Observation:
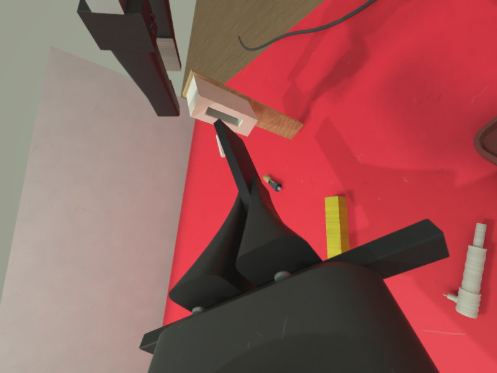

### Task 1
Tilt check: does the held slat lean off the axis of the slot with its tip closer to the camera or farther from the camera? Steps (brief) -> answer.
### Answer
If it were straight, the held slat would be seen about 37° from end-on
It's seen about 45° from end-on
Its tail end leans 45 - 37 = 8° farther from the camera, so its tip points closer to the camera
Final answer: Closer

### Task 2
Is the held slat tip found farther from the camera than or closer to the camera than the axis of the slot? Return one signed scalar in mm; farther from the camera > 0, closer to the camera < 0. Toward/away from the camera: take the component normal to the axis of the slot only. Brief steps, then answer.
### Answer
Tip at [229, 132], slot at [224, 117]
Gap along the axis ≈ 32.5 mm
Pushed straight in, it lands at [221, 110]
Its miss has a component of 7.4 px closer to the camera
Scale that way ≈ 1.0 px/mm
Offset = 7.4 / 1.0 = 7.4 mm
Final answer: -7.4

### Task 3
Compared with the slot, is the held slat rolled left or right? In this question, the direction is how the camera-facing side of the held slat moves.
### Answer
Right

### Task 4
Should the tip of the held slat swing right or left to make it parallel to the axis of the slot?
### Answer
Right

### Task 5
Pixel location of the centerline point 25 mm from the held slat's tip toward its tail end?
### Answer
[238, 155]

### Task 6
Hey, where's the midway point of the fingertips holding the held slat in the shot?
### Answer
[254, 188]

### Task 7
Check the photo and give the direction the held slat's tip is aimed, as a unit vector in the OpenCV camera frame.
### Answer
[-0.33, -0.82, 0.47]
